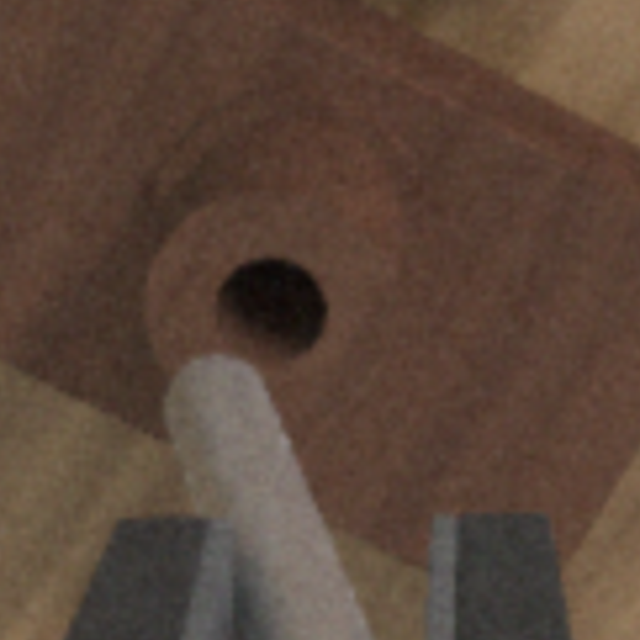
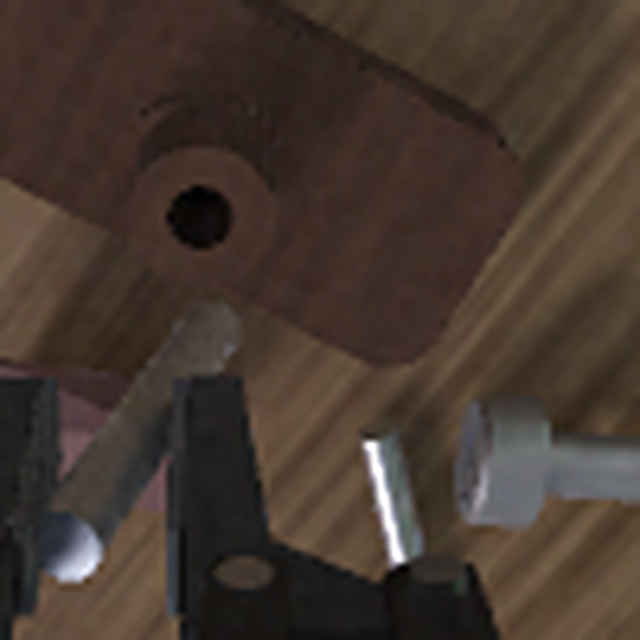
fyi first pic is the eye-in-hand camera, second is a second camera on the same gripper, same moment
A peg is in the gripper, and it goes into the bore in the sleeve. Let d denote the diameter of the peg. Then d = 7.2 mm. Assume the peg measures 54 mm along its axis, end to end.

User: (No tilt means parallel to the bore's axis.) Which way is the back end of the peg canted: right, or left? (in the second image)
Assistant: It's canted left.
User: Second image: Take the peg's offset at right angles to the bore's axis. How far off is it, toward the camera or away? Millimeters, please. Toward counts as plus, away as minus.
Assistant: -4 mm
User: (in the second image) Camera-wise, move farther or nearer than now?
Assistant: Nearer
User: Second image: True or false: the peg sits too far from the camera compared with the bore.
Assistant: True
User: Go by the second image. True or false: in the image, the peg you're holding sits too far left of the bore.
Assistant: False
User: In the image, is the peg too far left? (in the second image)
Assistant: No
